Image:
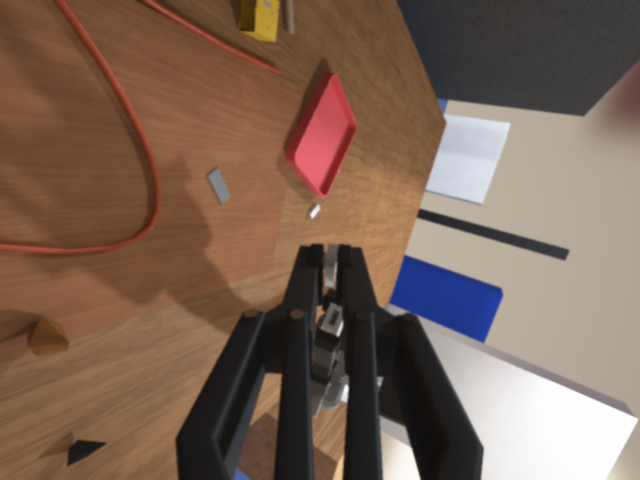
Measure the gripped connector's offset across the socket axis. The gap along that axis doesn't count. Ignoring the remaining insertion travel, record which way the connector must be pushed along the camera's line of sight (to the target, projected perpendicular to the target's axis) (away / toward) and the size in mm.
Toward, 1.7 mm
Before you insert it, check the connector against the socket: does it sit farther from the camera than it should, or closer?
Farther
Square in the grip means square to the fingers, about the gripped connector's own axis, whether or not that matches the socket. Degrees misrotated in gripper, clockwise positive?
+7°
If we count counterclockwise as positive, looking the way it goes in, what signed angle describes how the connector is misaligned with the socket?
13°
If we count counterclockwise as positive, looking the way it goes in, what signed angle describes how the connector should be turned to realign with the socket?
-13°
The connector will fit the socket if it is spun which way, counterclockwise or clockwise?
clockwise
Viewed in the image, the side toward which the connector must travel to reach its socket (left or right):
Right
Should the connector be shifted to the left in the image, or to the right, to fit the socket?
It should be shifted to the right.
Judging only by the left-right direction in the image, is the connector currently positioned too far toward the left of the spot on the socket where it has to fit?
Yes
